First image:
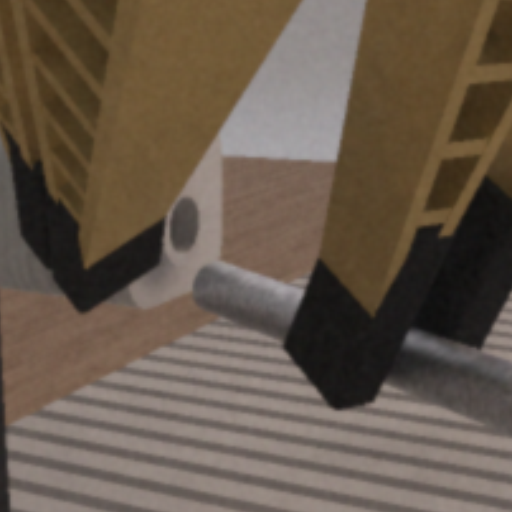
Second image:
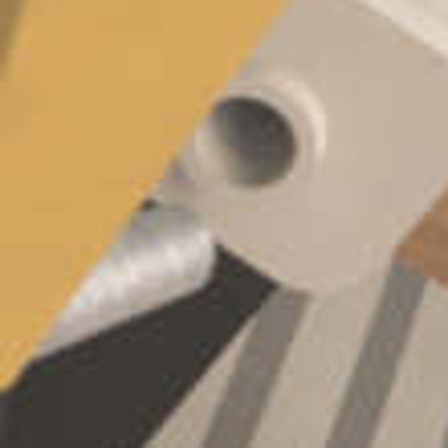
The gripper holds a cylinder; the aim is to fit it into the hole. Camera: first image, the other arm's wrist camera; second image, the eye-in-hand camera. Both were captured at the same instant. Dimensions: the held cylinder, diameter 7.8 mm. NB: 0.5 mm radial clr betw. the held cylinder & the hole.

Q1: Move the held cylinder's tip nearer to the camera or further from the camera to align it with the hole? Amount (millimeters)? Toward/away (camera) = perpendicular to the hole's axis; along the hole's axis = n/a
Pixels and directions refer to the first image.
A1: 2.5 mm nearer

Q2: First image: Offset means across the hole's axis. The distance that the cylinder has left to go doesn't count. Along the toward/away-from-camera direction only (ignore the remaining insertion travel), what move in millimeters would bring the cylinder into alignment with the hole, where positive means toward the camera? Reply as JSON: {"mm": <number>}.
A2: {"mm": 2.5}

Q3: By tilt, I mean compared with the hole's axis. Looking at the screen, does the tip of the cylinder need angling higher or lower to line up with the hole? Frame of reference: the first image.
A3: Lower

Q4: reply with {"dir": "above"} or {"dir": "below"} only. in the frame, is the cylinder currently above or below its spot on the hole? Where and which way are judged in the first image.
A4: {"dir": "below"}

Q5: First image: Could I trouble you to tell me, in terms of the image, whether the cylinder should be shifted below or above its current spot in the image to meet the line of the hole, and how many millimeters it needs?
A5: Above, 8.6 mm

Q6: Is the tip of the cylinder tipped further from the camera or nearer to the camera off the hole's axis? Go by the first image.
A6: Further

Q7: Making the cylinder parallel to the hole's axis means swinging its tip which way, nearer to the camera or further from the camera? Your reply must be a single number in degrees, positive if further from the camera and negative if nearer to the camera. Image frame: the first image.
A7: -26
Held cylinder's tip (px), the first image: (213, 286)
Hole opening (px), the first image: (184, 225)
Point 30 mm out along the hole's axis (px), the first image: (370, 244)
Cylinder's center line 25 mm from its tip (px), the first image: (317, 325)
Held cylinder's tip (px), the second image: (177, 247)
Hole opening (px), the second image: (245, 143)
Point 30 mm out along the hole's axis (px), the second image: (134, 353)
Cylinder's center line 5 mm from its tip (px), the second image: (139, 263)
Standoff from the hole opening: 5.0 mm
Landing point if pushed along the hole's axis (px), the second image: (194, 215)
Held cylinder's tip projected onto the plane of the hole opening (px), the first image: (185, 282)

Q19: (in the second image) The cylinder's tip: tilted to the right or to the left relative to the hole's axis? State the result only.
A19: Right

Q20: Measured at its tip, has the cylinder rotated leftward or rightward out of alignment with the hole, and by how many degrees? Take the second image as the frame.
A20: Rightward, 26°
